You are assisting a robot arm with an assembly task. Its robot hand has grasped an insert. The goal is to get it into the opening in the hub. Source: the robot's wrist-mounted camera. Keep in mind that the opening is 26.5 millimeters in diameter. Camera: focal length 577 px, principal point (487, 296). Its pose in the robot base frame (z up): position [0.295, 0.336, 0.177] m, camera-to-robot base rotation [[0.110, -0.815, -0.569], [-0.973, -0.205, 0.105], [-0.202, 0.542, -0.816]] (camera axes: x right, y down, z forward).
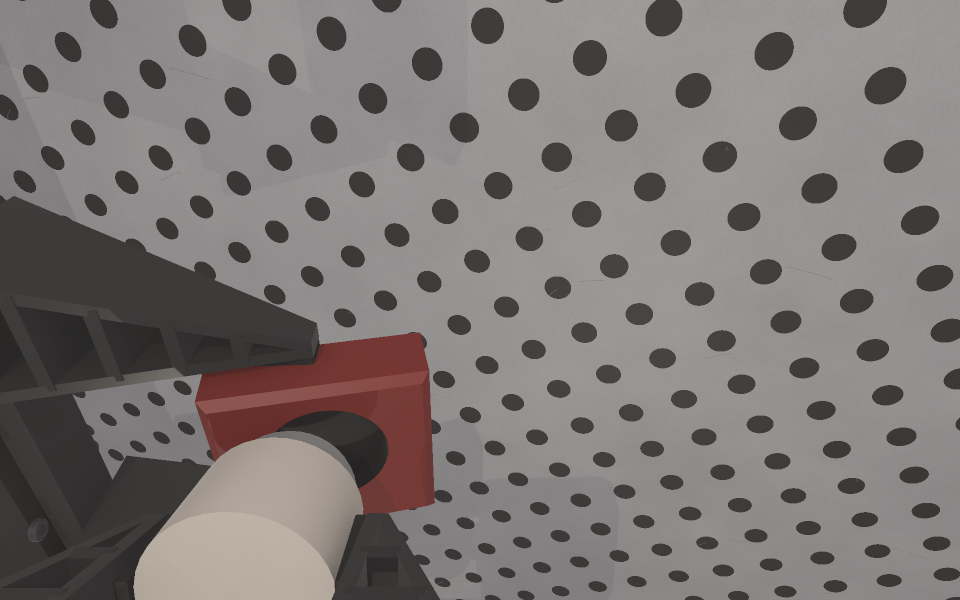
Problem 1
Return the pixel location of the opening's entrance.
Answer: (327, 456)

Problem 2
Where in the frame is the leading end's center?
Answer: (295, 484)

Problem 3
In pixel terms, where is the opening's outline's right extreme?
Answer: (388, 452)

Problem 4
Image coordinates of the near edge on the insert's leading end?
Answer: (299, 431)

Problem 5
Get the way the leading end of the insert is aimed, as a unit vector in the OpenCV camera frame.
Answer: [-0.02, -0.27, 0.96]

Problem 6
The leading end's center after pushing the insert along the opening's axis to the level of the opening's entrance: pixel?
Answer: (296, 463)

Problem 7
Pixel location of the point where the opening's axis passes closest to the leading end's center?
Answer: (327, 476)

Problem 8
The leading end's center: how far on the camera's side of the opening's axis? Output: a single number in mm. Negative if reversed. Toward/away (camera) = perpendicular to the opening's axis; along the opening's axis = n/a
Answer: -1.7

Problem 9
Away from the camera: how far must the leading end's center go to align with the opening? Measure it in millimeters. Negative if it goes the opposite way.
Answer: -1.7

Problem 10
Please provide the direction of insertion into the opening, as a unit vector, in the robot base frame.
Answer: [-0.07, 0.42, -0.90]

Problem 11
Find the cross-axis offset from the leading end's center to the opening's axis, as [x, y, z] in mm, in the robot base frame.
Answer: [1.2, -5.9, -2.8]

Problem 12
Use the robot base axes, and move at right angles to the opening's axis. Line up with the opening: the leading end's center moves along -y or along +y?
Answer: -y

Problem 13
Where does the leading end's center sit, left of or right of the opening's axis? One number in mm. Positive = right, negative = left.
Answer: -6.5

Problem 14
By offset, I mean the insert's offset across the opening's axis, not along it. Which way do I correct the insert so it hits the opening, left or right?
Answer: right

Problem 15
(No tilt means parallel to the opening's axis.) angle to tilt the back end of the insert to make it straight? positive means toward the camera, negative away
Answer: -15°

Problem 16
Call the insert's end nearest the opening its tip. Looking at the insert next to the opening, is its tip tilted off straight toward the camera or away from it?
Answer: Its tip is tilted off away from the camera.

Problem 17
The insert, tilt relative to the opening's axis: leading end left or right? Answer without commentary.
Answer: Right

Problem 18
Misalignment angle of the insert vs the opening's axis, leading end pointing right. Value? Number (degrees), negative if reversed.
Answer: 14

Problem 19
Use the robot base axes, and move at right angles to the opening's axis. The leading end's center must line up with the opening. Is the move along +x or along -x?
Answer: +x
